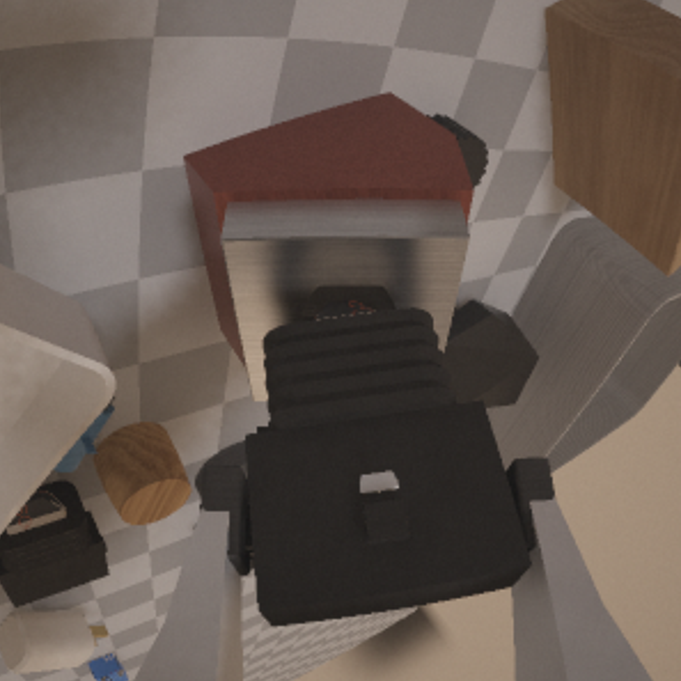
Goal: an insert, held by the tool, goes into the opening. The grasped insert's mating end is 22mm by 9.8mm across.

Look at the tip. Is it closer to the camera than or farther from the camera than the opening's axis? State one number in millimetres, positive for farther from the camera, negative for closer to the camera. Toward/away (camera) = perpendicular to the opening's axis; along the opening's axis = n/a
-0.8
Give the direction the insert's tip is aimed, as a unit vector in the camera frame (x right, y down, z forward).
[-0.14, -0.80, 0.58]
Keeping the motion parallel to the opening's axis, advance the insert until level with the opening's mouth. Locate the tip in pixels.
[341, 298]
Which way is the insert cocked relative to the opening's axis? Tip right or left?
Left
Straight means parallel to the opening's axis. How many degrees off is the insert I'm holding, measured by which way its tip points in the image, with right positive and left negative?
-6°
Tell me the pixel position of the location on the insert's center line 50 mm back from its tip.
[381, 522]
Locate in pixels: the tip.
[341, 307]
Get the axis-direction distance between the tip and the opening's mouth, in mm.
2.6 mm
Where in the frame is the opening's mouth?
[349, 300]
